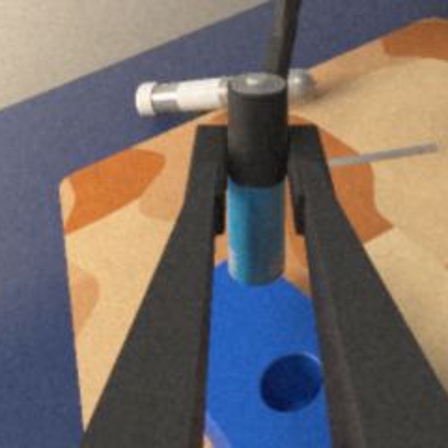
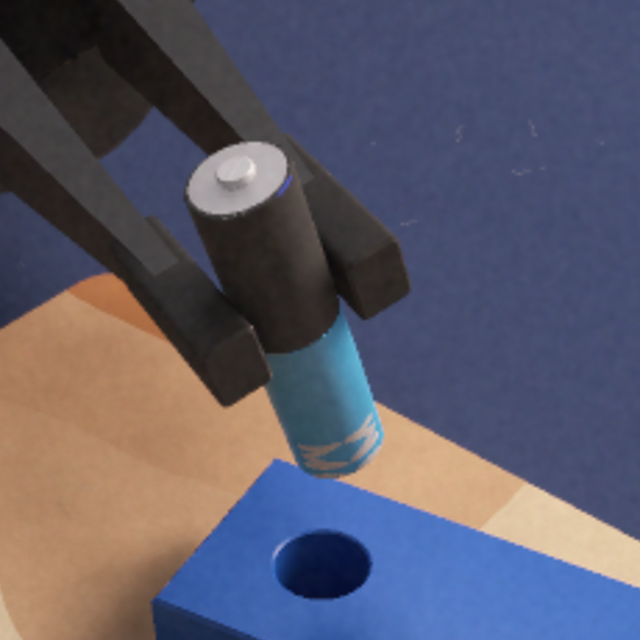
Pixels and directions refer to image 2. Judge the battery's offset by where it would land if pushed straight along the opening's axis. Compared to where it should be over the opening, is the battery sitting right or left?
right

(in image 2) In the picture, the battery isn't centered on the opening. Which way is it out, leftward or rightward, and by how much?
Rightward, 2.9 mm

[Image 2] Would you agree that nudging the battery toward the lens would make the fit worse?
Yes

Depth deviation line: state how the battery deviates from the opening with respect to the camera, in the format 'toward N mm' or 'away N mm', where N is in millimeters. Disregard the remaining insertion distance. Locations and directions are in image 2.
toward 5.0 mm

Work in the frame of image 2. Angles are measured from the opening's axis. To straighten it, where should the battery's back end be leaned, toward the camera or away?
It should be leaned away from the camera.

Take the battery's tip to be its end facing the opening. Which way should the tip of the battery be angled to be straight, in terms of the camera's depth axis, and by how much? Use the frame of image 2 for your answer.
Toward the camera, 8°

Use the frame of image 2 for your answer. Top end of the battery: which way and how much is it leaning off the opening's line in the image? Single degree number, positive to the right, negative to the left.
-15°

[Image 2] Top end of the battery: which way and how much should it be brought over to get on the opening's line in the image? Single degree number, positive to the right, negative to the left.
15°
